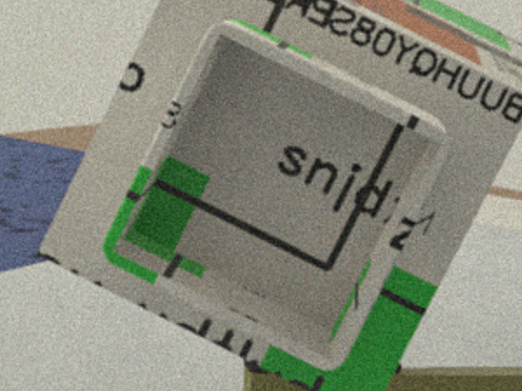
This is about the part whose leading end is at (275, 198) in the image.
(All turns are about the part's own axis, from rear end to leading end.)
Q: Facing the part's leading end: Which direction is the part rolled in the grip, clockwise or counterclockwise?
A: Clockwise

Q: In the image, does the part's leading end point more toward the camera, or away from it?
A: Toward
